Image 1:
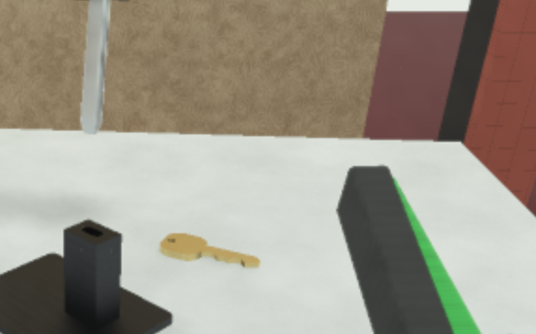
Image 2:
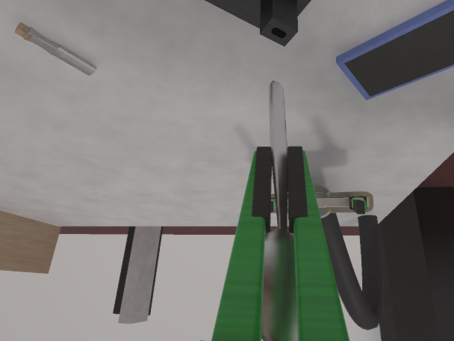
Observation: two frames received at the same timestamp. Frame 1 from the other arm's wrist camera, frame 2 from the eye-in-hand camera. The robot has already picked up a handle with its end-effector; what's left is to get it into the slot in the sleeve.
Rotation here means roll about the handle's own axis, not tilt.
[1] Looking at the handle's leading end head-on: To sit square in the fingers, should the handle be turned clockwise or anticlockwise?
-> Clockwise

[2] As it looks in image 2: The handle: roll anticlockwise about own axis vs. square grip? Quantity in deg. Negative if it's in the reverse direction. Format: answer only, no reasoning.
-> -29

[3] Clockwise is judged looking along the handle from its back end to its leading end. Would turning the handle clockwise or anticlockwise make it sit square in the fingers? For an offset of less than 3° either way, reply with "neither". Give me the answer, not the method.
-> Anticlockwise

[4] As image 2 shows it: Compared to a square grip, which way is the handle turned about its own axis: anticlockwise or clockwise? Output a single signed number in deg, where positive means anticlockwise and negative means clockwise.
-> -29
